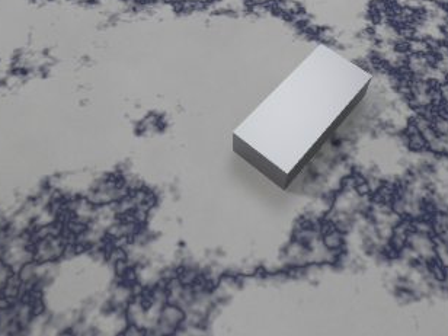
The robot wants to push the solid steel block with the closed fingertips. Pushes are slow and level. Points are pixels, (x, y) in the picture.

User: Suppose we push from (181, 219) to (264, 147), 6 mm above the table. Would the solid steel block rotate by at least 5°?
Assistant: No.
